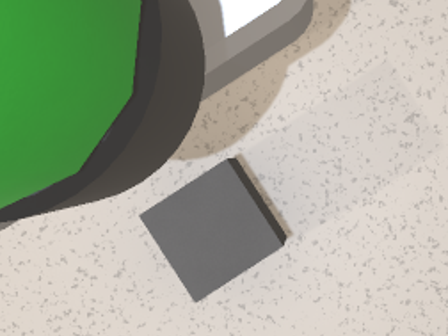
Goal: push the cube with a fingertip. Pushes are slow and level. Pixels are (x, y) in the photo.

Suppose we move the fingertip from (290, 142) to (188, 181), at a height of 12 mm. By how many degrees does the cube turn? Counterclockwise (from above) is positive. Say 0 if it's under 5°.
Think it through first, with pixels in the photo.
In the photo, it goes mostly left.
The center of mass is at (216, 226).
The push's line passes above the center of mass.
Pushing left, above the center of mass, turns it counterclockwise.
Answer: 38
